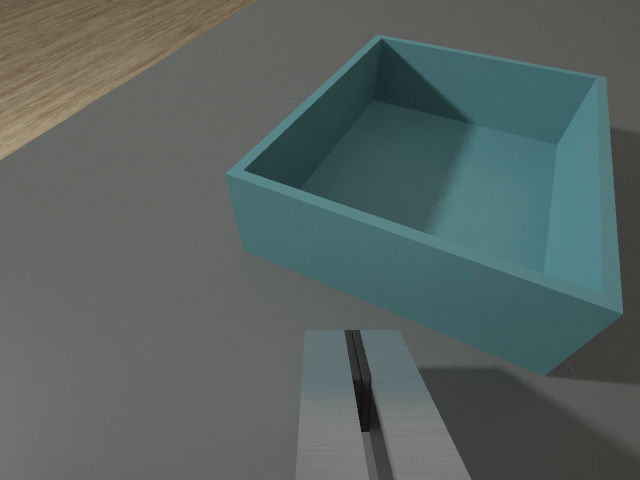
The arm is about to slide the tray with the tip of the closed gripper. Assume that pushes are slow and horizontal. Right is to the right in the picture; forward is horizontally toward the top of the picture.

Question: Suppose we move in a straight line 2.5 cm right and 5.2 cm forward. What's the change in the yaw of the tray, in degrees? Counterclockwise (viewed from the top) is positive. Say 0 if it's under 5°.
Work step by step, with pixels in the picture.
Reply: The push goes from (351, 352) to (408, 220).
In the picture, it goes mostly up.
The center of mass is at (433, 169).
The push's line passes through the center of mass.
Pushing up, through the center of mass, slides it with almost no turn.
Answer: 0

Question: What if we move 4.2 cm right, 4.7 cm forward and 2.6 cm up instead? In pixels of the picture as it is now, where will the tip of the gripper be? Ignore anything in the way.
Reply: (484, 175)

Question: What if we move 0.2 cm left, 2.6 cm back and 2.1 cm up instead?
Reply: (359, 438)
